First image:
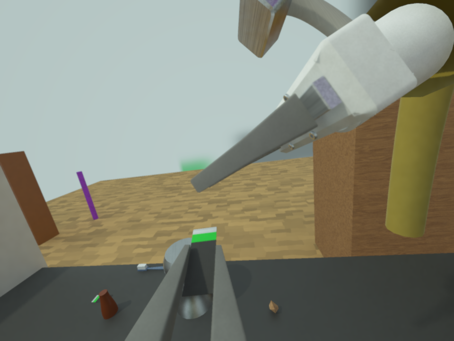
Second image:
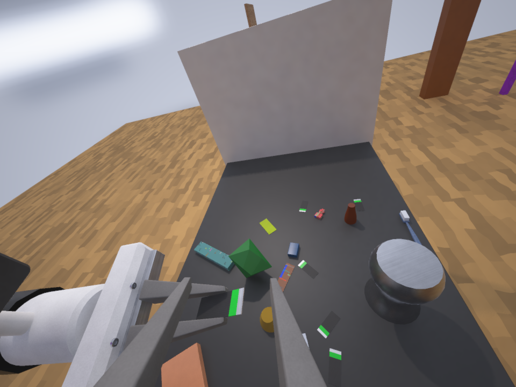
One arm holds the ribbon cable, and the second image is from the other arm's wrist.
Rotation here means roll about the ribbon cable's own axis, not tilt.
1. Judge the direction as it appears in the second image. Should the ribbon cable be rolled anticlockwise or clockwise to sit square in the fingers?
anticlockwise
